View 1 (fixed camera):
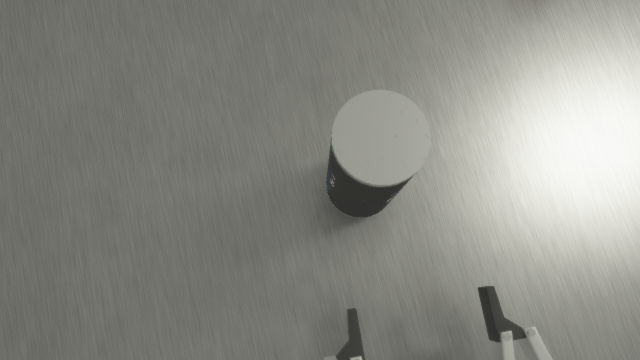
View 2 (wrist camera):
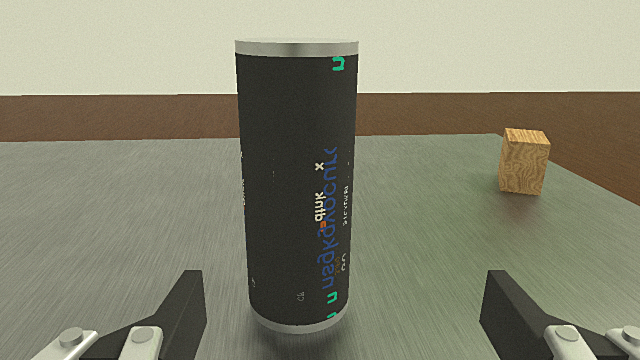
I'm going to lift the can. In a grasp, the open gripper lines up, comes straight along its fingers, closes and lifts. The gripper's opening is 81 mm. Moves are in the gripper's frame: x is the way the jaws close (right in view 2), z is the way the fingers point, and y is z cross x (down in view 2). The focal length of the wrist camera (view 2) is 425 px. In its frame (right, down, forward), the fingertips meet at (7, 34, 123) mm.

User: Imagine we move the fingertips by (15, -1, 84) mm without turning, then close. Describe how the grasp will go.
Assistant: A finger hits the can on the way in.

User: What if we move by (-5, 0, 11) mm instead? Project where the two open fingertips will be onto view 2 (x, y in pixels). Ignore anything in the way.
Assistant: (196, 275) and (453, 275)
